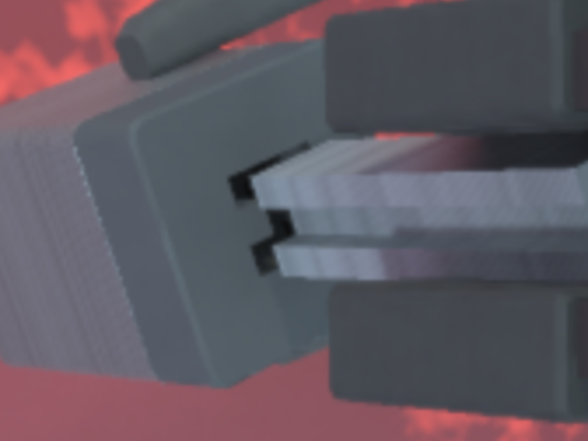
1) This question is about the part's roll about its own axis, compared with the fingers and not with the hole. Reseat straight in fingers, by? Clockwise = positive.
+21°
